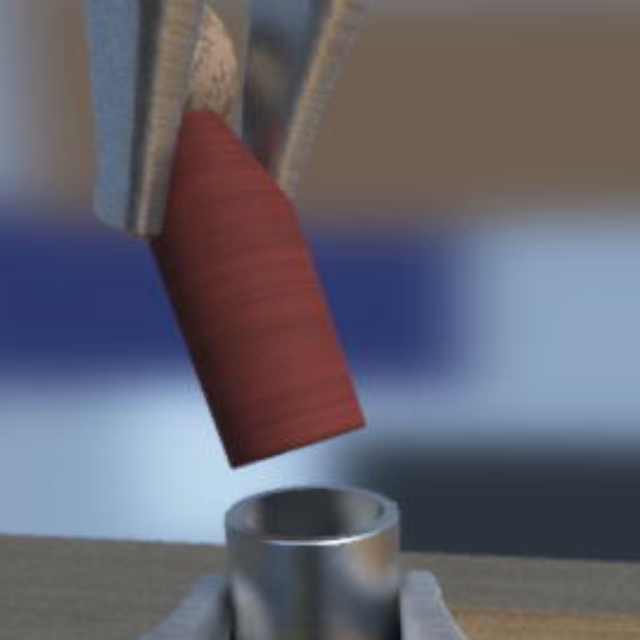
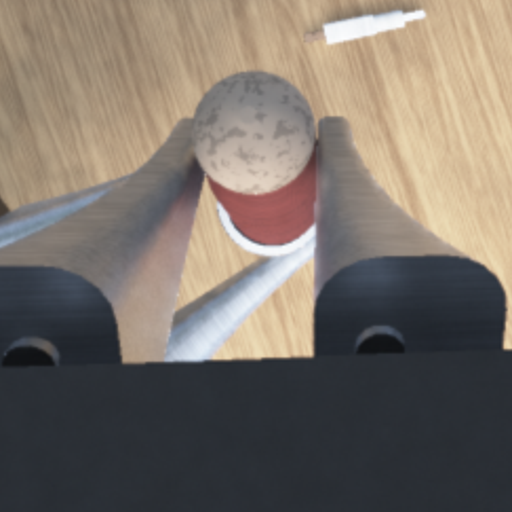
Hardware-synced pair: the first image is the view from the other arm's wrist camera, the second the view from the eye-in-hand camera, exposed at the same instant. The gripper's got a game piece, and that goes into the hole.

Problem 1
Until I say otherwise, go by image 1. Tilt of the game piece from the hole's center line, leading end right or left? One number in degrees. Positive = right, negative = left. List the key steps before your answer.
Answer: Leading end at [299, 448]
50 mm back along its center line: [187, 126]
If it were straight, that would be at [282, 91]
The difference has a component of 102.4 px left
At about 7.2 px/mm, that's 102.4 / 7.2 = 14.2 mm
Its tail end leans asin(14.2 / 50) = 16° that way, so its leading end points right
Answer: 16

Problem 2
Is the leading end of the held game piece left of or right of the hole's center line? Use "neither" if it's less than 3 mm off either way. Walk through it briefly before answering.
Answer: Leading end at [299, 448], hole at [312, 511]
Gap along the axis ≈ 9.4 mm
Pushed straight in, it lands at [302, 503]
Its miss has a component of 9.7 px left
Scale that way ≈ 6.25 px/mm
Offset = 9.7 / 6.25 = 1.6 mm
Answer: neither

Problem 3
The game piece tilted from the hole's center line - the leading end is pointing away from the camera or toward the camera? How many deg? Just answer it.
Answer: toward, 16 degrees

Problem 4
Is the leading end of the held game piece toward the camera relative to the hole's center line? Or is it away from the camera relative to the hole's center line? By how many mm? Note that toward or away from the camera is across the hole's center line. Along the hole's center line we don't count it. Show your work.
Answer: Image 1: leading end at [299, 448], hole at [312, 511]
Image 2: leading end at [275, 196], hole at [272, 202]
Let g be the gap along the axis, d the offset away from image 1's camera, and s the offset to the right in image 1
s ≈ -1.6 mm
In image 1 it looks 10.0 mm out along the axis: 0.94 g + 0.34 d = 10.0
In image 2 it looks -1.5 mm out along the axis: 0.24 g - 0.86 d + 0.46 s = -1.5
Solving: g = 9.4 mm, d = 3.5 mm
Answer: away, 3.5 mm
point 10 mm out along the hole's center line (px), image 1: [310, 450]
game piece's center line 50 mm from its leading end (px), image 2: [258, 145]
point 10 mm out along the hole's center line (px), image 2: [268, 211]
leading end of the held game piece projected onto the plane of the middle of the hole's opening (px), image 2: [279, 188]

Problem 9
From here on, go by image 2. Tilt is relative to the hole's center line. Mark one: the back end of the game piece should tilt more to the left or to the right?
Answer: left

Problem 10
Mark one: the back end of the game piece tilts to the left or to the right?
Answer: right
